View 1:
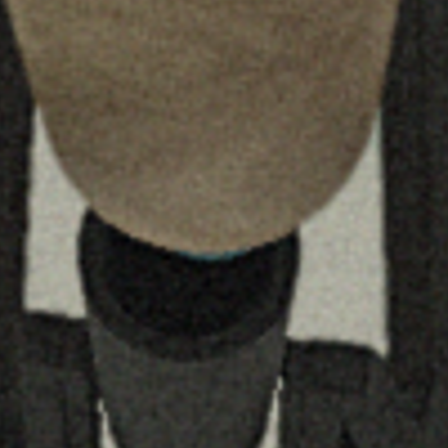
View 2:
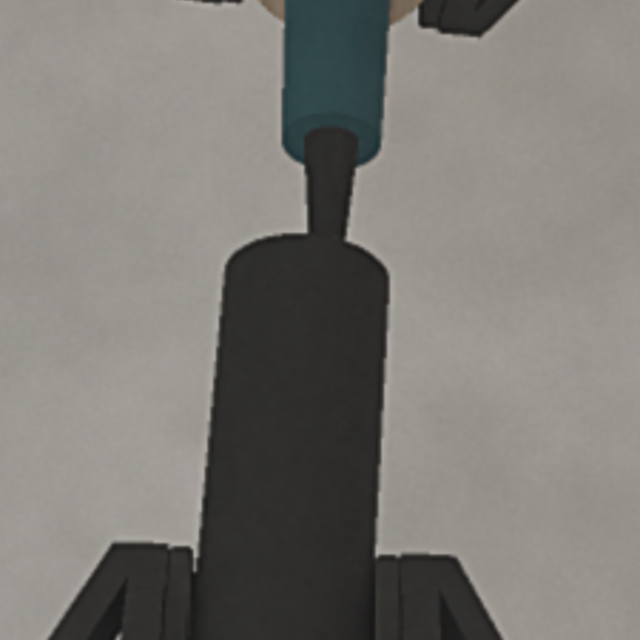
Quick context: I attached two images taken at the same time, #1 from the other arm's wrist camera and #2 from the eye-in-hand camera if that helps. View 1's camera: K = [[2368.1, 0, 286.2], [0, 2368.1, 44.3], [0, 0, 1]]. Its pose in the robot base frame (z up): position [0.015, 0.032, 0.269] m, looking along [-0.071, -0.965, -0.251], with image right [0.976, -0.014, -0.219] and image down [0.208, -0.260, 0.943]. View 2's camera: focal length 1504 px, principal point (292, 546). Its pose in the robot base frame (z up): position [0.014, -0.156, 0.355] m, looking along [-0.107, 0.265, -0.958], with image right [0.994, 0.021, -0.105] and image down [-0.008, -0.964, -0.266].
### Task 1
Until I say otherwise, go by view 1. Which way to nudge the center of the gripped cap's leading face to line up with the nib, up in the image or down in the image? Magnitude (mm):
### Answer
0.5 mm up
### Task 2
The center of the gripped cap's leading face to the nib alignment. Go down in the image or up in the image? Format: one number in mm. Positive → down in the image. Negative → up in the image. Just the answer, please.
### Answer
-0.5
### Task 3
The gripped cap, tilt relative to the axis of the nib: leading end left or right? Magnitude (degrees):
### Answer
1 degree right
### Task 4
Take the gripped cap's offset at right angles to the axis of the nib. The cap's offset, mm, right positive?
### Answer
-1.5 mm
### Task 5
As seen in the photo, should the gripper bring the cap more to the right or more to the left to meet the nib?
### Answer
It should bring it more to the right.
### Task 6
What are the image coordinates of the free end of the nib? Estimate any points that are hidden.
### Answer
(214, 232)
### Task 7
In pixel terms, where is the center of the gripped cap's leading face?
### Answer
(189, 249)
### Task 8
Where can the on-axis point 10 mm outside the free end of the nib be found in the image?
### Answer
(216, 272)
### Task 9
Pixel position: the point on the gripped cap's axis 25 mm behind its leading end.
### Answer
(188, 335)
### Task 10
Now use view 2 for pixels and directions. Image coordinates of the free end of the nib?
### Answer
(326, 257)
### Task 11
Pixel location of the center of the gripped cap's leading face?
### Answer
(307, 274)
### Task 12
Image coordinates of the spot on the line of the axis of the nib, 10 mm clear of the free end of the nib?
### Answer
(321, 369)
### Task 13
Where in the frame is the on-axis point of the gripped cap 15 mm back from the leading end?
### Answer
(294, 448)
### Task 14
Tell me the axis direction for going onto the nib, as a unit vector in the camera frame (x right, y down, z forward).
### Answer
[0.05, -0.94, 0.33]
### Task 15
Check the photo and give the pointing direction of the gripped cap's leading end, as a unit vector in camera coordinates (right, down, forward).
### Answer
[0.07, -0.94, 0.33]
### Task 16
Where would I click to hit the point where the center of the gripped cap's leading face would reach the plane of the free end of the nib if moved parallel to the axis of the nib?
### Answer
(308, 252)
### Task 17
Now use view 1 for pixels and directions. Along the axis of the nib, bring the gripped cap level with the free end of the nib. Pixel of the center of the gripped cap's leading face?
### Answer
(188, 240)
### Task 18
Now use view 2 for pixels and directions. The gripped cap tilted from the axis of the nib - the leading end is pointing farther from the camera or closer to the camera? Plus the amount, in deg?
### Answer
0 degrees
